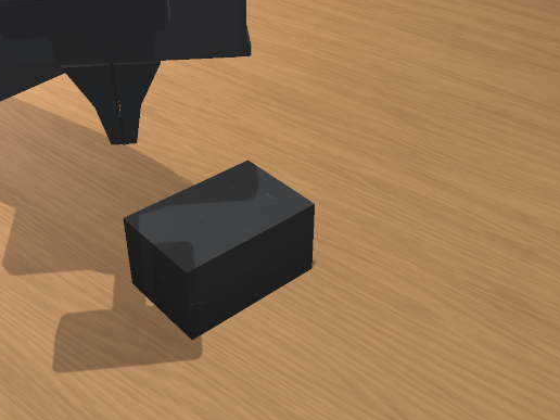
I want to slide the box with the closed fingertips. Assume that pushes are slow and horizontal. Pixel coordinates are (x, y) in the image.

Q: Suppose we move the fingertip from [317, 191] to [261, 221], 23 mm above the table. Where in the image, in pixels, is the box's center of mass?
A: [221, 244]

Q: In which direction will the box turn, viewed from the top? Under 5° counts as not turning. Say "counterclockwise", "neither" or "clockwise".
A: neither
